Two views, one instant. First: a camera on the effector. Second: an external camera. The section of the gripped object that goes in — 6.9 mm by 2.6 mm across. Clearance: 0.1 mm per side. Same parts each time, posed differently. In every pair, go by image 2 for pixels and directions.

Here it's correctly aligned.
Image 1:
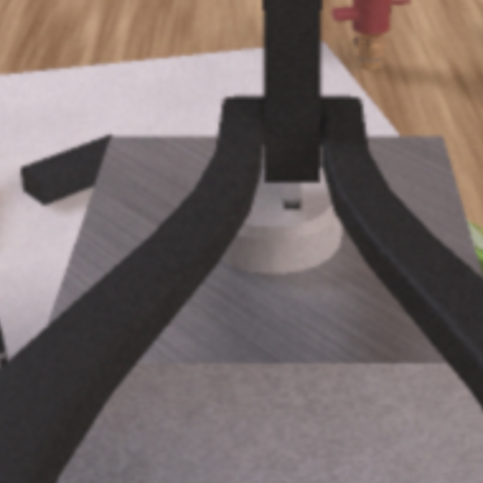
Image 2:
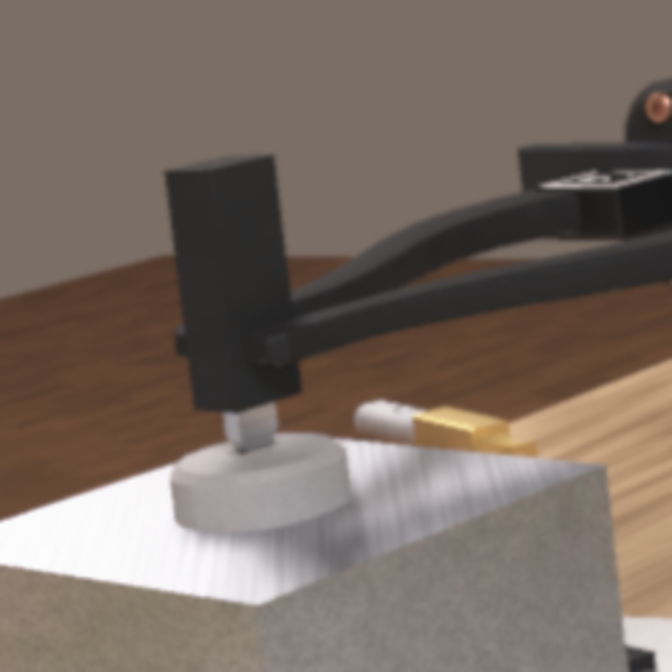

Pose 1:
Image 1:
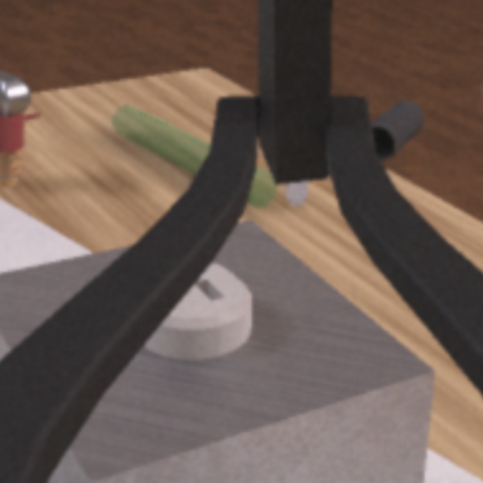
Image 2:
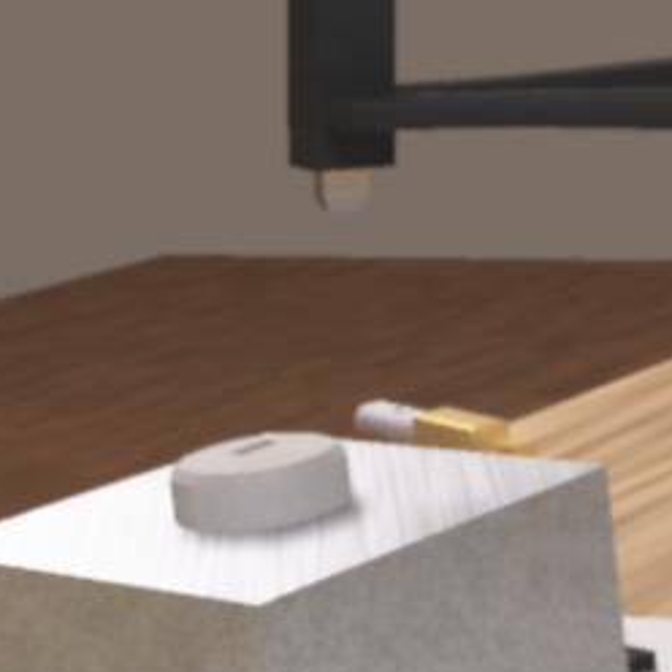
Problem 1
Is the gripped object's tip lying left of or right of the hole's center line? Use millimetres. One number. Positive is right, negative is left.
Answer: 15.4
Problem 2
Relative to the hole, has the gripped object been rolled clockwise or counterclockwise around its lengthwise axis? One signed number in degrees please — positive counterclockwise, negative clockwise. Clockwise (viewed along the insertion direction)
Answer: -18
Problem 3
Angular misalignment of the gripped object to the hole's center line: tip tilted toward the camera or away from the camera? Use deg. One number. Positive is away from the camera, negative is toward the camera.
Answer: 1
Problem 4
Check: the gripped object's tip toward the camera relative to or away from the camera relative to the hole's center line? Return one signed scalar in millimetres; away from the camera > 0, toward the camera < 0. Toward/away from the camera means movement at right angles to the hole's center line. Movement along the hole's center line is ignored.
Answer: 18.0
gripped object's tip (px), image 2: (341, 209)
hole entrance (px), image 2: (254, 447)
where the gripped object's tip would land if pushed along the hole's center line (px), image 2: (364, 405)
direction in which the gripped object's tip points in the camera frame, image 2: [0.01, 0.99, 0.13]

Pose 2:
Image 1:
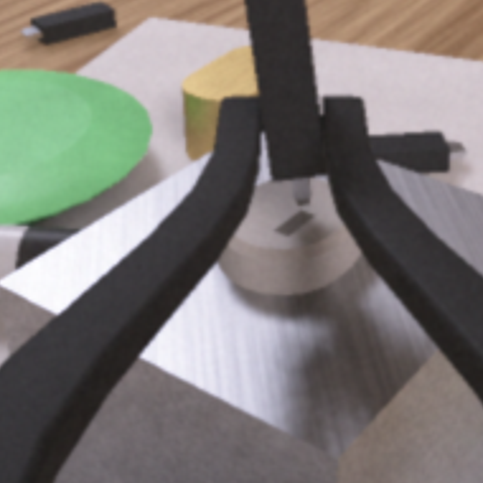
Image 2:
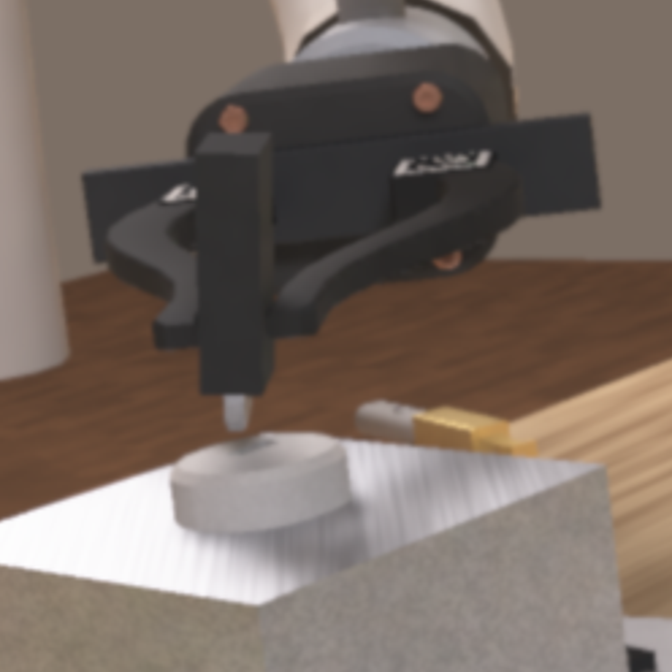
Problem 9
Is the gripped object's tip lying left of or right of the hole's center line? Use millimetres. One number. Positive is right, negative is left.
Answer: -1.6
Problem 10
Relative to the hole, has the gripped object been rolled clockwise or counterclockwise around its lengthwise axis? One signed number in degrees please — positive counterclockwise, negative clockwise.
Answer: 36
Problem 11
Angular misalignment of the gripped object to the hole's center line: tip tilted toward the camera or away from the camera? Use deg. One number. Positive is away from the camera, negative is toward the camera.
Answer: 7
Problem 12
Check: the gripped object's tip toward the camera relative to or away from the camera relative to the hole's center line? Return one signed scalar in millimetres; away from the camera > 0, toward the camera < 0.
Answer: -1.2
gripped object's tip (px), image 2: (238, 425)
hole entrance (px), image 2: (254, 447)
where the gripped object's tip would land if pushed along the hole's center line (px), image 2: (242, 451)
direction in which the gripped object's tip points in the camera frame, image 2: [0.02, 0.97, 0.23]

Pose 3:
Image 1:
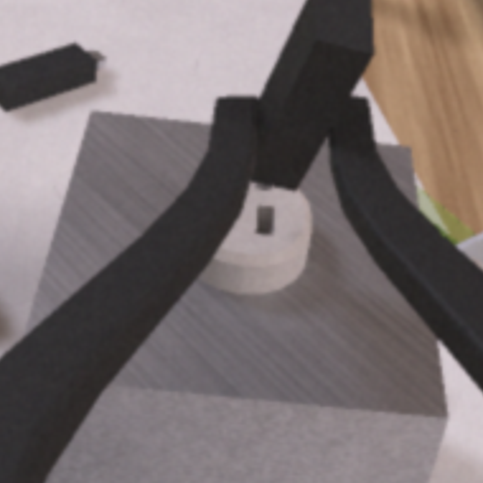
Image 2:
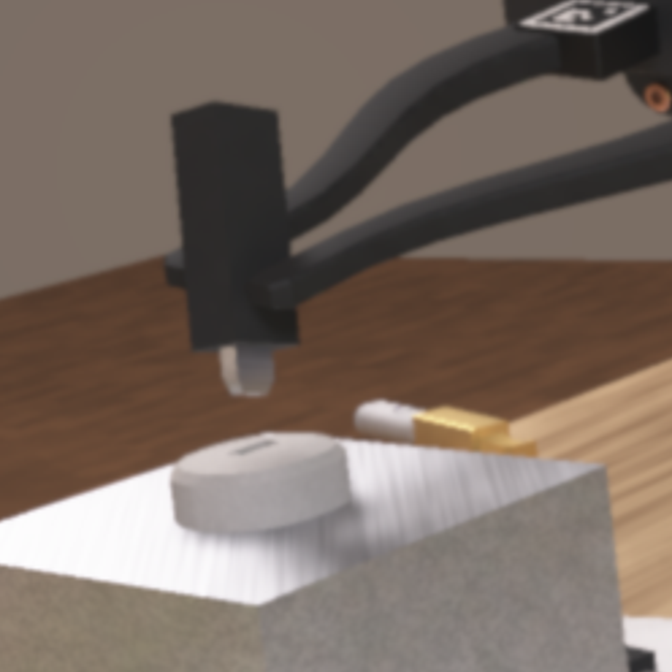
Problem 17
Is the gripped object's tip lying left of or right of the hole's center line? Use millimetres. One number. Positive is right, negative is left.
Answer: 0.3
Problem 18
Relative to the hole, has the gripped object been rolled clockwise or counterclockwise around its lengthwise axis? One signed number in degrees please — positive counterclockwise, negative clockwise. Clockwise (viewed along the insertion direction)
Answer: 3
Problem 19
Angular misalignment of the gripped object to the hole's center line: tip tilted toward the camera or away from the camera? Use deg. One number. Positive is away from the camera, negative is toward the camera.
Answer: -18
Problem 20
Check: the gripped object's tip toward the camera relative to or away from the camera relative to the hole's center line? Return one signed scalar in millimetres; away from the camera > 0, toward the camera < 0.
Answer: -2.2
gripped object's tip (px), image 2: (250, 393)
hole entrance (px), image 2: (254, 447)
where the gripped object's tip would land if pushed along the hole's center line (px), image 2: (257, 450)
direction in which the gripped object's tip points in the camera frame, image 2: [0.09, 0.97, -0.20]

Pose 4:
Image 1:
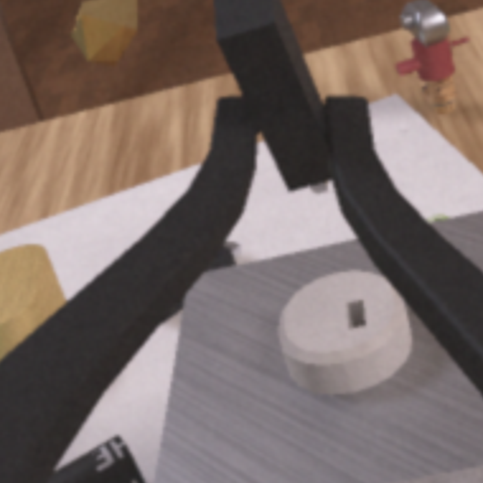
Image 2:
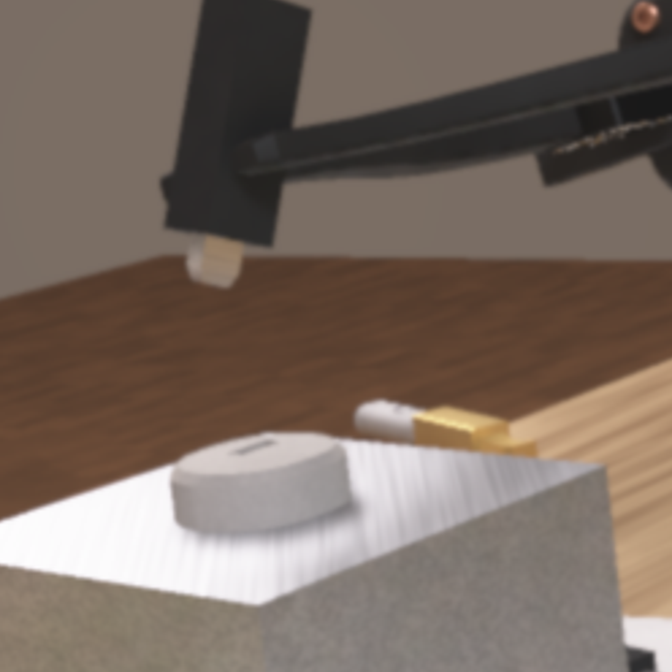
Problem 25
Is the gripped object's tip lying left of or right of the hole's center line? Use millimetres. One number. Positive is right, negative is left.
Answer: -3.0
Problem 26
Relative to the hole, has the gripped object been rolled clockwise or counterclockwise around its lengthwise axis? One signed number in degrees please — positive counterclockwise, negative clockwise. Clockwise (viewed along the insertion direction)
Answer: 0
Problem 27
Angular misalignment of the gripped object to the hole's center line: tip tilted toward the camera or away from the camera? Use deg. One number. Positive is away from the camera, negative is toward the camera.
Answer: -11
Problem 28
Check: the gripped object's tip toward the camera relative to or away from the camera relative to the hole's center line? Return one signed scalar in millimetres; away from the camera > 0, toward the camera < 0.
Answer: -3.0
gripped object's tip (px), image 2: (210, 284)
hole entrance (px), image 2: (254, 447)
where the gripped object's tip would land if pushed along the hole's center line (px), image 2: (231, 455)
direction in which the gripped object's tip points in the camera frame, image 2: [-0.17, 0.98, -0.08]
